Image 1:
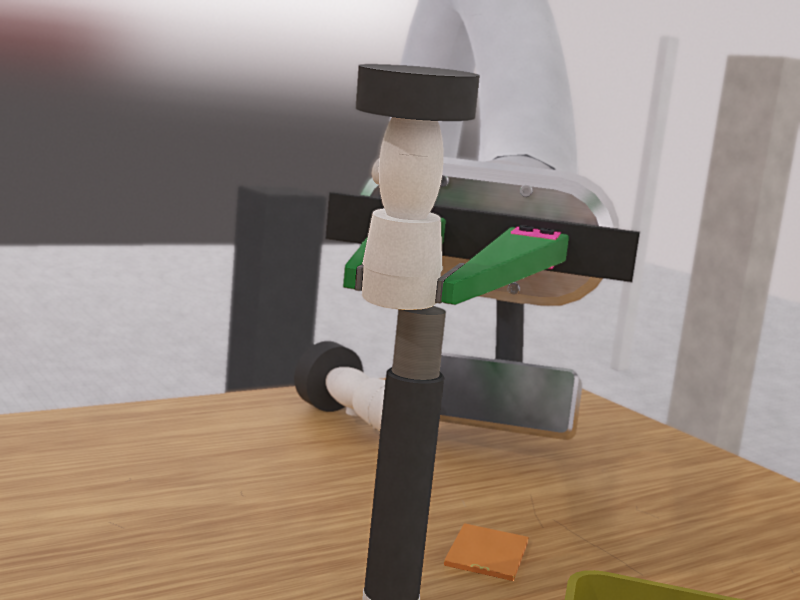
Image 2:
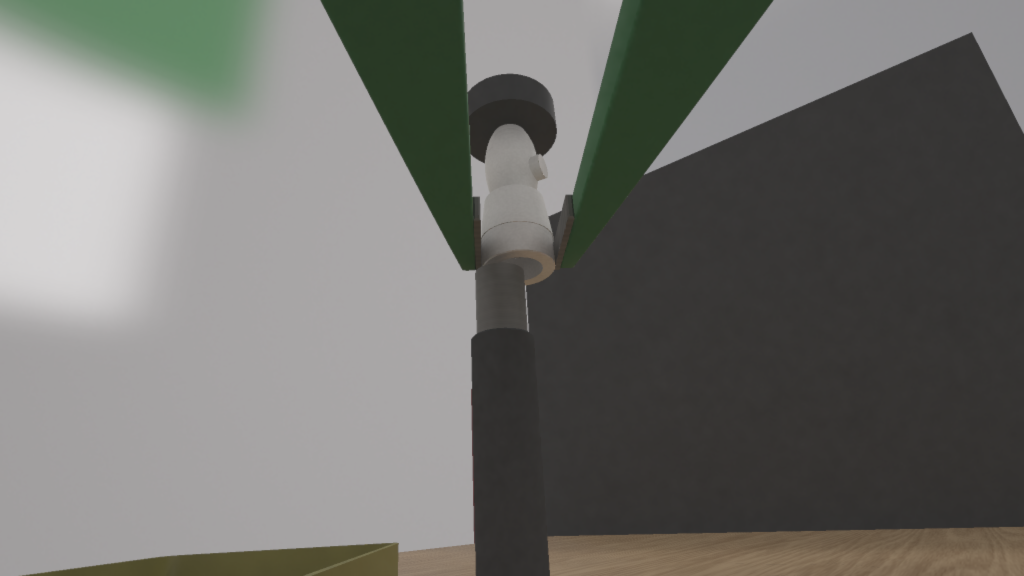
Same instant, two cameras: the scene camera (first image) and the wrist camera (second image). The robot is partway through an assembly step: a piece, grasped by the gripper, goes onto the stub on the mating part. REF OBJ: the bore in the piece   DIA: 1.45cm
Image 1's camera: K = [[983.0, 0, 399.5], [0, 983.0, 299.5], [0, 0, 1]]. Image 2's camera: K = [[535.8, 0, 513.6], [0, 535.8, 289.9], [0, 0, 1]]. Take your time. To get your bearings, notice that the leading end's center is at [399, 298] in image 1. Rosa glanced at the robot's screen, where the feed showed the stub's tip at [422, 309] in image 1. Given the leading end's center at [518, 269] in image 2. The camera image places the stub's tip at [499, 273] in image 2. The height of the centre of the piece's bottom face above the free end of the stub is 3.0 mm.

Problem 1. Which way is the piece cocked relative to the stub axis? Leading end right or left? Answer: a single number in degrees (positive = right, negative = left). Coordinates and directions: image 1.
0.9

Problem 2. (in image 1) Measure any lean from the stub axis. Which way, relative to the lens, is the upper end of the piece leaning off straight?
Toward the lens

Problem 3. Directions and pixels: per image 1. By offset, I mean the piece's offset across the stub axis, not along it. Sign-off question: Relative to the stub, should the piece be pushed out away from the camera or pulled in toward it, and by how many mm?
Out away from the camera, 3.0 mm

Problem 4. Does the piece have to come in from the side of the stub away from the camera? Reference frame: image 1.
No
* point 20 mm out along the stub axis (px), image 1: [429, 241]
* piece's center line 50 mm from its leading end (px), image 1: [414, 123]
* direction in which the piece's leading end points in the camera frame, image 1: [-0.08, 0.95, 0.29]
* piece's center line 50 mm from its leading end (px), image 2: [509, 142]
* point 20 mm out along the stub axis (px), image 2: [496, 213]
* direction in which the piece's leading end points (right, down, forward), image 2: [0.06, 0.89, -0.46]
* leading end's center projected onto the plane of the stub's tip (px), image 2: [519, 278]
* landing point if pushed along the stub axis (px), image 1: [398, 308]

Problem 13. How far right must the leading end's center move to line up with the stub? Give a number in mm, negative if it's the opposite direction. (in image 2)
-5.7

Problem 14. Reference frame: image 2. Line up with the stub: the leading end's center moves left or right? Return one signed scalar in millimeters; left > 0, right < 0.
5.7

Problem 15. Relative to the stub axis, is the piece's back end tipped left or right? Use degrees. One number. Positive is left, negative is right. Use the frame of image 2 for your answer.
0.4
